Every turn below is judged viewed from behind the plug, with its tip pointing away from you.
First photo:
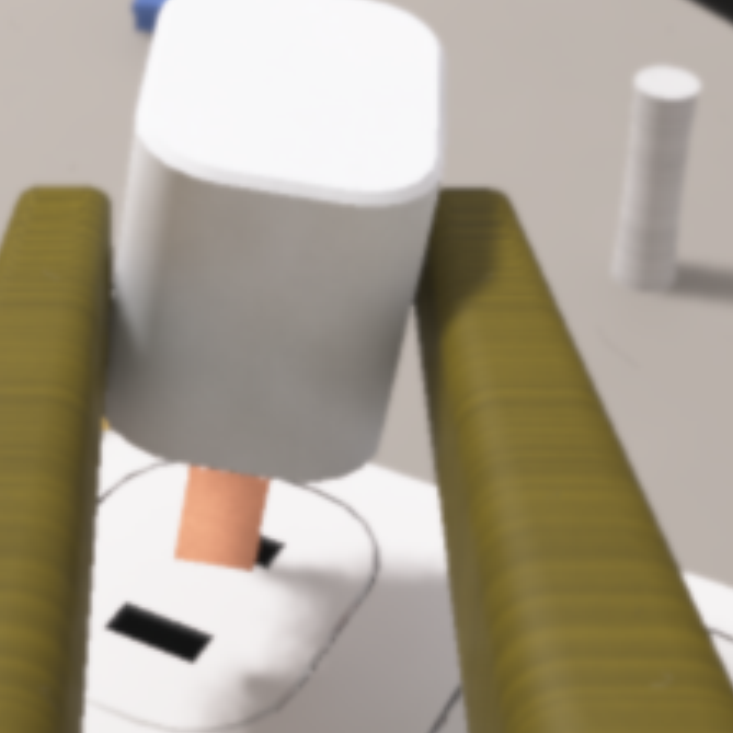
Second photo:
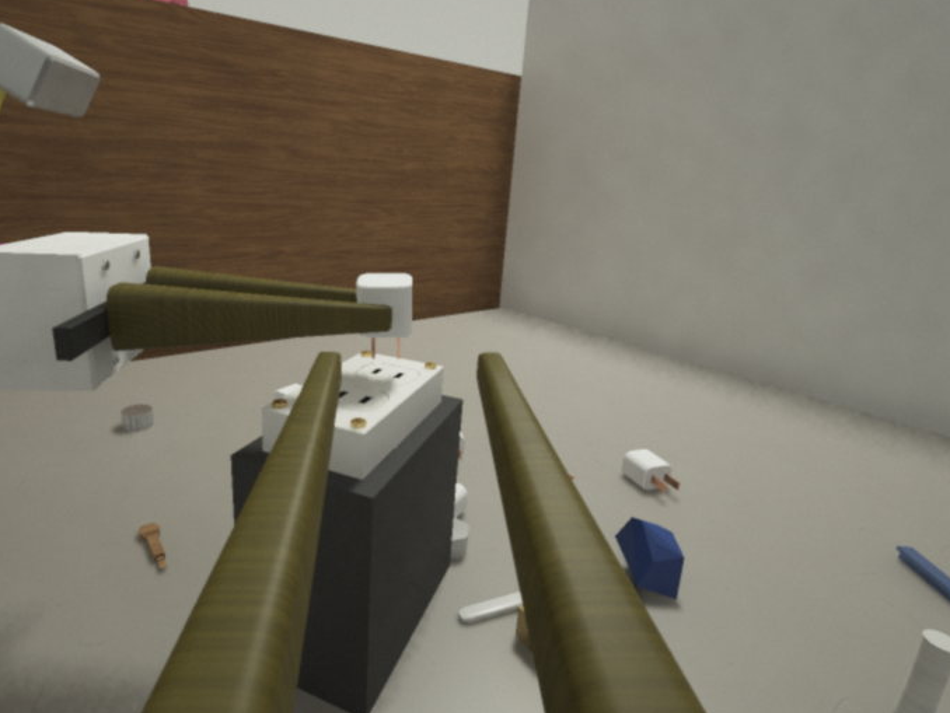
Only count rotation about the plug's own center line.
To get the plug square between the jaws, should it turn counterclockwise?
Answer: yes

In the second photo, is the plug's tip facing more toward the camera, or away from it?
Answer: away

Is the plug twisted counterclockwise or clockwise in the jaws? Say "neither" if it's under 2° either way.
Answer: clockwise
